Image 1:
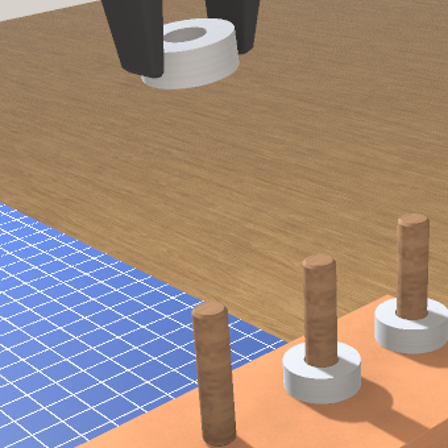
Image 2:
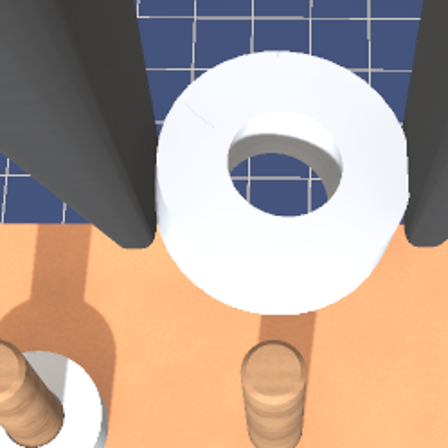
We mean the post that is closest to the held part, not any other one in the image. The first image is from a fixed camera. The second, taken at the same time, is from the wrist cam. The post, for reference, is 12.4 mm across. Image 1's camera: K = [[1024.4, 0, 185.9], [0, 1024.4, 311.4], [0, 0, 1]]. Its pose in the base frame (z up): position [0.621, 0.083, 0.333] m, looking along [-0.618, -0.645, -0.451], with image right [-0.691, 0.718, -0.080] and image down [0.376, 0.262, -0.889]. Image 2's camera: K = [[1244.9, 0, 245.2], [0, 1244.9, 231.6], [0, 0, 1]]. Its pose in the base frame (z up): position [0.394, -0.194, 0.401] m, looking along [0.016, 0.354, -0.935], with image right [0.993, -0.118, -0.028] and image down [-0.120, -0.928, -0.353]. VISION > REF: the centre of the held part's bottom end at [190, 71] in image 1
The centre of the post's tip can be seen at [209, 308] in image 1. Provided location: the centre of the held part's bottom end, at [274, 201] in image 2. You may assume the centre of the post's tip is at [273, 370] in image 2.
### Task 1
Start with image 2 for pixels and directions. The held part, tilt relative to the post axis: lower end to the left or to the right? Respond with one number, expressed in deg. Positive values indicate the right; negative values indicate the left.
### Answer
-7

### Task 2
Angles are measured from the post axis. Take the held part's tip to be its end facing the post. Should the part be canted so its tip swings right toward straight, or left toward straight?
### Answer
Right

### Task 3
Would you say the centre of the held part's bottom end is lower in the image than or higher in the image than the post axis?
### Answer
Higher

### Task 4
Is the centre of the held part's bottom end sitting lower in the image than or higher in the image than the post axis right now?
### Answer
Higher

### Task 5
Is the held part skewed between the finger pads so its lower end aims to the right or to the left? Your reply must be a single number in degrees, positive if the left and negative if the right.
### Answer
+7
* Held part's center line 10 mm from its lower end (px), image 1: [185, 39]
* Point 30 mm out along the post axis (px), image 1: [202, 226]
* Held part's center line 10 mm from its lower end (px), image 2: [283, 168]
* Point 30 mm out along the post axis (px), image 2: [272, 324]
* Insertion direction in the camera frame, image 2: [0.03, 0.35, 0.94]
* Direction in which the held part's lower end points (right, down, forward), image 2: [-0.09, 0.37, 0.92]
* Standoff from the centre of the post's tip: 81.3 mm
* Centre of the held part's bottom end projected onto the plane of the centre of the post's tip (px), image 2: [277, 366]
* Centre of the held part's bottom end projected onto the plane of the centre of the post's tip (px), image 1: [209, 309]

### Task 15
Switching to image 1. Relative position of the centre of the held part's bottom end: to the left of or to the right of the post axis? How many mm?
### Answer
Left, 0.1 mm
